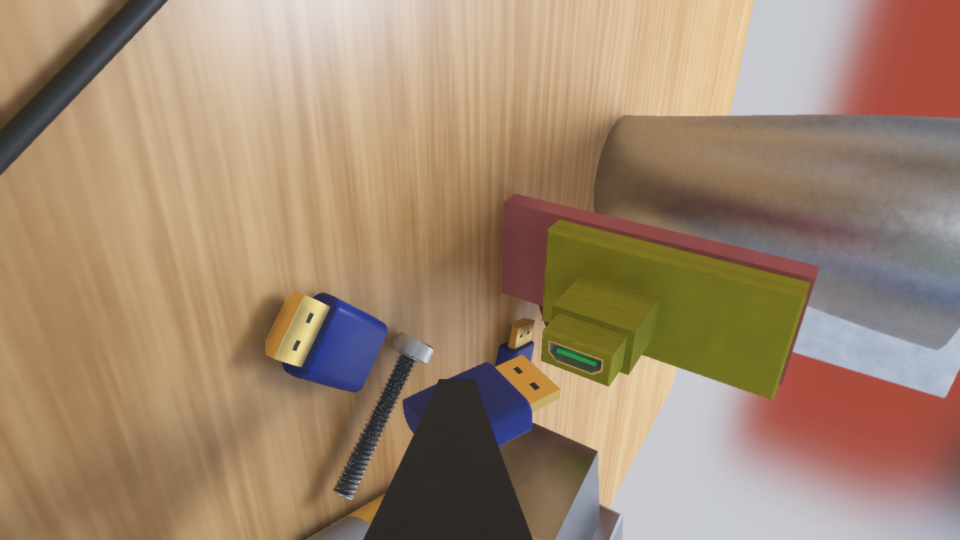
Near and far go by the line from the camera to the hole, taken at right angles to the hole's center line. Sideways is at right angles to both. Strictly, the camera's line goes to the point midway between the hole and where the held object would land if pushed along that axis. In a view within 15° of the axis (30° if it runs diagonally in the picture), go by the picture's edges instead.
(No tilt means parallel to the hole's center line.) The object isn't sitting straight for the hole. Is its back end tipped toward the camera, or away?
Away
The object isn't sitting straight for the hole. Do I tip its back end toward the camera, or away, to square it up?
Toward
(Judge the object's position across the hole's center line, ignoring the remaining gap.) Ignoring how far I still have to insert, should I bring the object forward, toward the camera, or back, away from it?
I should bring it back.
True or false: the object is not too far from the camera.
True
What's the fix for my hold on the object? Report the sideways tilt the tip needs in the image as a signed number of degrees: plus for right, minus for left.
-21.5°
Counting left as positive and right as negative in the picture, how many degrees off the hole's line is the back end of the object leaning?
21.5°
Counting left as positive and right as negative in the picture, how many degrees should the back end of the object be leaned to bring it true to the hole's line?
-21.5°
